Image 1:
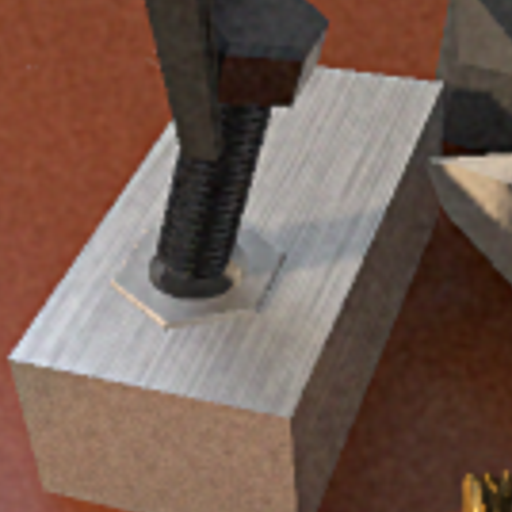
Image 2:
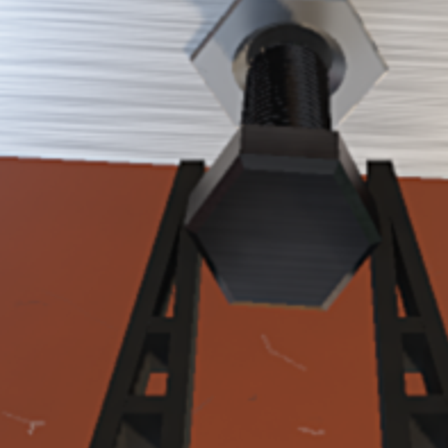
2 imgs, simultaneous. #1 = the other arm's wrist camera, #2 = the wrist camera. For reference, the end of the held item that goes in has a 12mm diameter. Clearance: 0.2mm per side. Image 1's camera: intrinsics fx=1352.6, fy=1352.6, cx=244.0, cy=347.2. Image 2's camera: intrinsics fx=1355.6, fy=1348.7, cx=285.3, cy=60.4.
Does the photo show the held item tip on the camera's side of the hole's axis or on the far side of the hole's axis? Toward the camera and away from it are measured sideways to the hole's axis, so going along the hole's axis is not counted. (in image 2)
far side
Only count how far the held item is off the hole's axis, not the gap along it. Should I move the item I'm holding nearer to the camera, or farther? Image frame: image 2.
I should move it nearer.
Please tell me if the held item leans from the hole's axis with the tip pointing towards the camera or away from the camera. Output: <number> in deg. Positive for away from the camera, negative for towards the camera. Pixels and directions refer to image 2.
16
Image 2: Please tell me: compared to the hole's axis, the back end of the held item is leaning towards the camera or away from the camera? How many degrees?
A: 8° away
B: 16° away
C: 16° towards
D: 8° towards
C
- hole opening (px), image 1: (198, 266)
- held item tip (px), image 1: (192, 256)
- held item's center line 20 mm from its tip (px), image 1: (217, 160)
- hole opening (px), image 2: (289, 67)
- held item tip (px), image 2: (287, 79)
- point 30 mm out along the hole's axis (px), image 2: (289, 215)
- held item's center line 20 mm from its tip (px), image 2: (285, 137)
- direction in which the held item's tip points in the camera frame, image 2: [0.01, -0.36, 0.93]
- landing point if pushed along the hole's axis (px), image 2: (287, 71)
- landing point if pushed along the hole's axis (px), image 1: (193, 264)
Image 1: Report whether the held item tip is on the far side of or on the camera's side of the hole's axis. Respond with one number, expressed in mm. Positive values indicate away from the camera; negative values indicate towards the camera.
0.6
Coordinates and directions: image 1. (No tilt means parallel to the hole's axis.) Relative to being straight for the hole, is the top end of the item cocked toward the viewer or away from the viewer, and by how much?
Toward the viewer, 6°
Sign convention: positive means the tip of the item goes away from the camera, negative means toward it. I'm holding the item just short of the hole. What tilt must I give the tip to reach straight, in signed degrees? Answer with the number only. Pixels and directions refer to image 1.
-6
